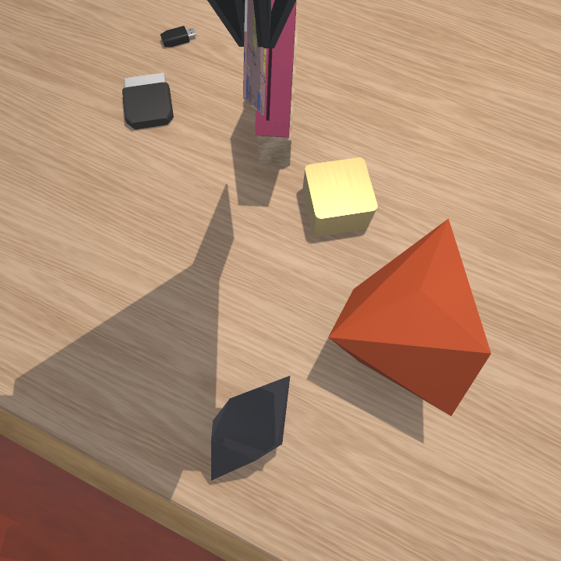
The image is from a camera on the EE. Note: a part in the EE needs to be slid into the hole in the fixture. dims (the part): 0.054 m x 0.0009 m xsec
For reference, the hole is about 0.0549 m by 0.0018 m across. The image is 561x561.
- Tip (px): (265, 53)
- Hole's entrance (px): (269, 68)
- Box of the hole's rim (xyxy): [266, 12, 273, 119]
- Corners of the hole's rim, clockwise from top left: (270, 12), (273, 12), (269, 119), (266, 119)
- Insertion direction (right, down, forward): [0.03, -0.33, 0.94]
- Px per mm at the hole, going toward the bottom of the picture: 2.0
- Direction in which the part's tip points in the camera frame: [0.02, -0.33, 0.94]
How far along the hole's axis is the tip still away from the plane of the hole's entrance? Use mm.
Unclear when looking along the axis: about 33 to 60 mm. A side view would settle it.
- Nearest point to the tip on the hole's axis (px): (265, 54)
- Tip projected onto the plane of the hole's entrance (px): (269, 67)
